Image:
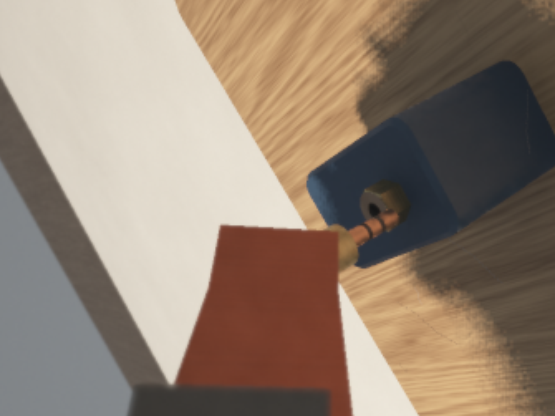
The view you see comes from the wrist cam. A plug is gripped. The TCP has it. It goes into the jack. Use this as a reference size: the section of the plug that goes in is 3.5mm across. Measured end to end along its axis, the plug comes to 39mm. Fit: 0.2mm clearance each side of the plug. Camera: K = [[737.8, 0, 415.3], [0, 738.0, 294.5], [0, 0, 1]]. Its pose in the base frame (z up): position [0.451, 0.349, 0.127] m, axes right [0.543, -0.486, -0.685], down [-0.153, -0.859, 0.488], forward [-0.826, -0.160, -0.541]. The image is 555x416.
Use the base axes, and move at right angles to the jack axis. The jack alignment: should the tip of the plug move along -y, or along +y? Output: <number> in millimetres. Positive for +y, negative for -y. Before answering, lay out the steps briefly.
Move down in the image ≈ -2.7 mm, along [0.05, -1.00, 0.00]
Move farther from the camera ≈ 5.5 mm, along [-1.00, -0.05, 0.00]
y: -2.7 × -1.0 + 5.5 × -0.05 = 2.4 mm
=> +2.4

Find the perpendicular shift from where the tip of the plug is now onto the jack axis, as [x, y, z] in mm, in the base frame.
[-5.6, 2.4, 0.0]

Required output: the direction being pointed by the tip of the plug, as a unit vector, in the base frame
[-0.04, -0.03, -1.00]

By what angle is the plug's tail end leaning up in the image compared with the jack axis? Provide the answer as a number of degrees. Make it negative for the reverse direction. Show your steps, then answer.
Tip at [394, 215]
10 mm back along its center line: [358, 236]
If it were straight, that would be at [357, 237]
The difference has a component of 1.4 px up in the image
At about 5.21 px/mm, that's 1.4 / 5.21 = 0.3 mm
Its tail end leans asin(0.3 / 10) = 2° that way, so its tip points down in the image
=> +2

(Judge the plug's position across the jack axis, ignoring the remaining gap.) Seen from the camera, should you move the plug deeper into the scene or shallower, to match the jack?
Deeper

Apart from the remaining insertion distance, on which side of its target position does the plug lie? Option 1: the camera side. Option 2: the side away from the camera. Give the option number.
1

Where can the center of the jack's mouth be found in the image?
[374, 211]

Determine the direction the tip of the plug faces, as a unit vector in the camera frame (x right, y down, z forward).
[0.68, -0.46, 0.58]

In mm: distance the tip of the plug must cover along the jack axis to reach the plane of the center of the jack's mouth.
0.2 mm

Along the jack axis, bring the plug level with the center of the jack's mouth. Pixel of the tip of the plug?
[394, 215]
